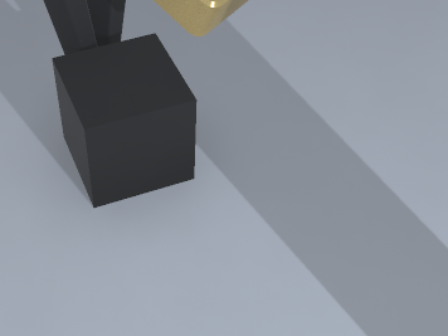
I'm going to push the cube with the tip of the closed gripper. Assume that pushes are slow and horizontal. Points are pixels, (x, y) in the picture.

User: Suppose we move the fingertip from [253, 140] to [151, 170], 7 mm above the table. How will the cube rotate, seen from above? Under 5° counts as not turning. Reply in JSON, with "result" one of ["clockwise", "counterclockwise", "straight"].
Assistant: {"result": "clockwise"}
